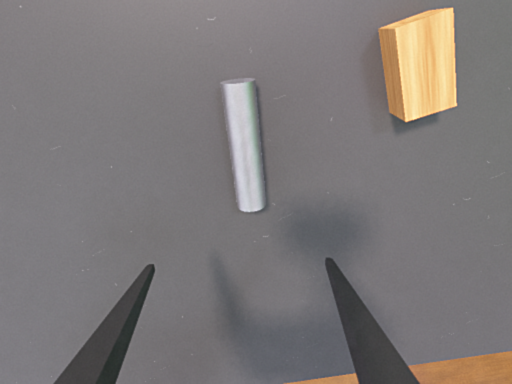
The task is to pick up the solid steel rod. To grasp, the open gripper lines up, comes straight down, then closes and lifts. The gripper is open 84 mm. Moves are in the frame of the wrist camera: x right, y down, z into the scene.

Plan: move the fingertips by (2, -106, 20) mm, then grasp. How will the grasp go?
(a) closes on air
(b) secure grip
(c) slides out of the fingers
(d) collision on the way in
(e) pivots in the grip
a

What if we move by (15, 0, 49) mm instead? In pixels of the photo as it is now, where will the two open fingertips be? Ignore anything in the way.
(202, 248) and (331, 244)

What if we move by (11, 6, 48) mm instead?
(196, 258) and (325, 253)

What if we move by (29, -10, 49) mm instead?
(223, 233) and (352, 228)

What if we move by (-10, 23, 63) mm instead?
(169, 277) and (290, 273)
